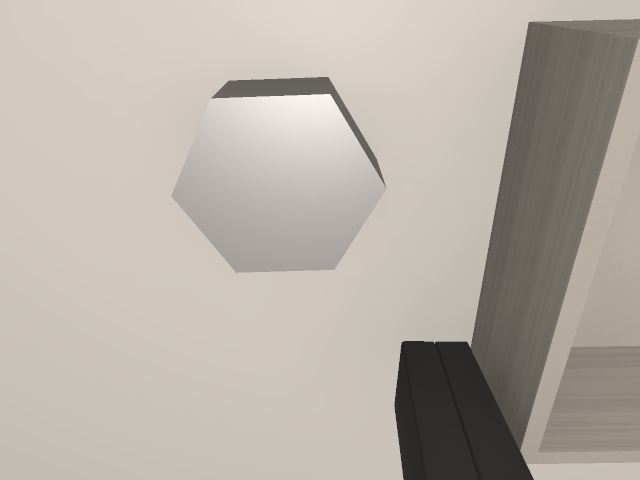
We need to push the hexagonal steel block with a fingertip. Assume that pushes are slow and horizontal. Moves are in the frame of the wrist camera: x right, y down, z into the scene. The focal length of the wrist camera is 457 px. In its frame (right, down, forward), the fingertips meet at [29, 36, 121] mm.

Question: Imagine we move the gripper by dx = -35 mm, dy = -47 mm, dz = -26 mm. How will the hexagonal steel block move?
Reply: It slides along with almost no turn.

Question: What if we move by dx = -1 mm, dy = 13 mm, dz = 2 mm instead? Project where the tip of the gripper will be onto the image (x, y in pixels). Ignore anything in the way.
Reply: [425, 423]
